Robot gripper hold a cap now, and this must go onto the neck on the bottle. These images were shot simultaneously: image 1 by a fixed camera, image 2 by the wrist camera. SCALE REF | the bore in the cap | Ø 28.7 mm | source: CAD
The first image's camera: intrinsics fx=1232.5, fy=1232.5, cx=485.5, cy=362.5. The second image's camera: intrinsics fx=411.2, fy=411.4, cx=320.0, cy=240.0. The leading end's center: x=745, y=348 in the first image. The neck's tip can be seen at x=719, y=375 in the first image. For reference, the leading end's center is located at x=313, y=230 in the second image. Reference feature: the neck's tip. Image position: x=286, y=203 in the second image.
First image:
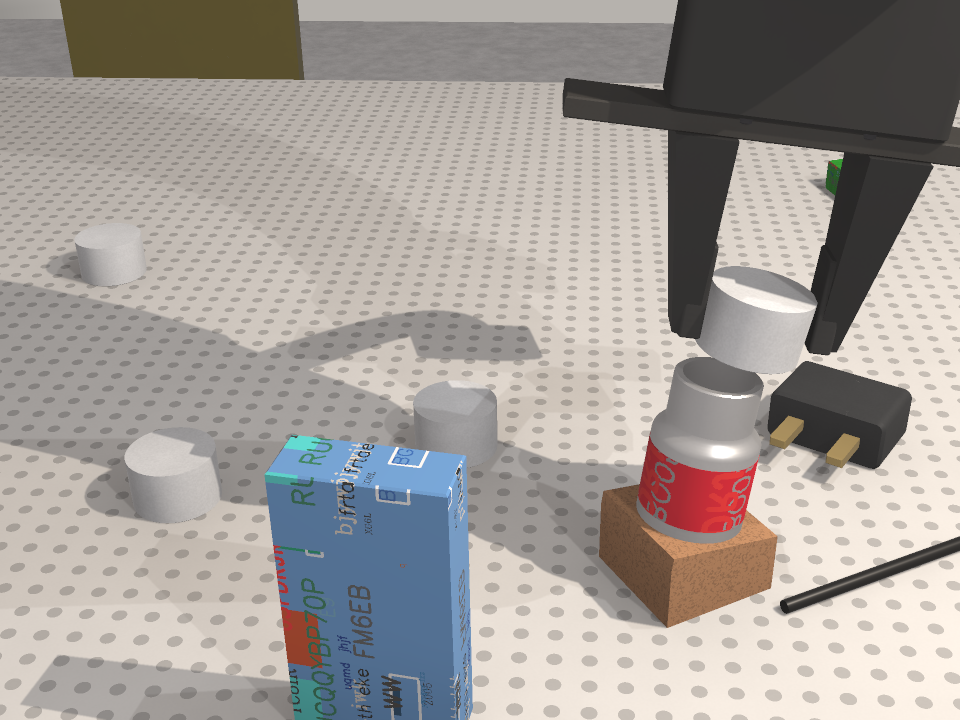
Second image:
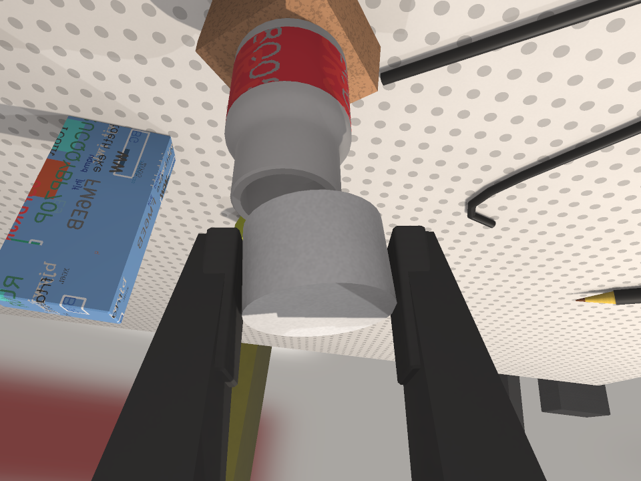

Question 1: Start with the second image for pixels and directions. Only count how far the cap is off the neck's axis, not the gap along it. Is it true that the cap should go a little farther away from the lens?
Yes
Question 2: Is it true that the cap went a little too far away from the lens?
No
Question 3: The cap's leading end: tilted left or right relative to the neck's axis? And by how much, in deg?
left, 4°
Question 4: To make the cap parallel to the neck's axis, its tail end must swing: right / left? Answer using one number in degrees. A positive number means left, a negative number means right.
4
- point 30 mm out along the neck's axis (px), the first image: x=739, y=285
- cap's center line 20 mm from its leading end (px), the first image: x=764, y=289
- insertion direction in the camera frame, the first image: [-0.11, 0.90, 0.43]
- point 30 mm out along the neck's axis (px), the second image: x=282, y=319
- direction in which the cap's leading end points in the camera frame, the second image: [-0.08, -0.87, 0.49]
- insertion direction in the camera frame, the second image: [-0.01, -0.86, 0.51]
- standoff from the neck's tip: 9.1 mm
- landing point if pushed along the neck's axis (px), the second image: x=312, y=198
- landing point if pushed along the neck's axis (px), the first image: x=739, y=375
